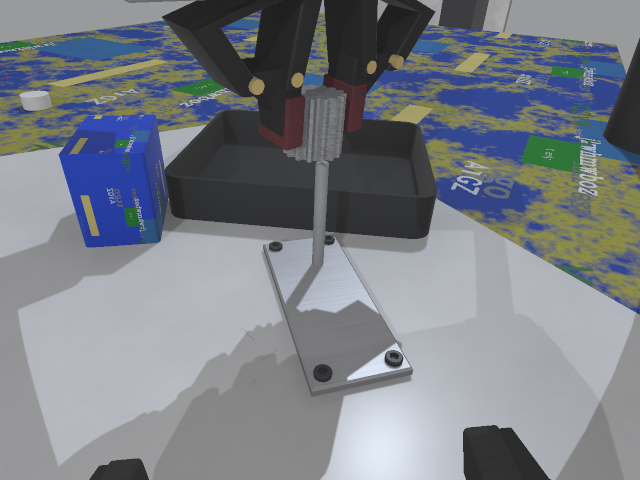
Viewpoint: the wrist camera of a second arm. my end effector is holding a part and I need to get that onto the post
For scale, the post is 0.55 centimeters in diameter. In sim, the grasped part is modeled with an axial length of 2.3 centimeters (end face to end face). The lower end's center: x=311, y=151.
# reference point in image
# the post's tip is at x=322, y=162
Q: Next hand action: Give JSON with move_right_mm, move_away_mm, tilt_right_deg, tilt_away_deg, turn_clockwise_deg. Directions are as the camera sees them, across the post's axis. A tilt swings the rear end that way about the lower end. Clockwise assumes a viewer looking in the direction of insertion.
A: {"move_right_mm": 4.3, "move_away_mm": 10.5, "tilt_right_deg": -1, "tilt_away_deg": -2, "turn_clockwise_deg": 0}
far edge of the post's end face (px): x=322, y=160
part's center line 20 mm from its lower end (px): x=315, y=98
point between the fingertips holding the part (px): x=311, y=131
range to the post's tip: 18.8 cm
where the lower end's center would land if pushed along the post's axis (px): x=311, y=172
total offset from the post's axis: 0.0114 m
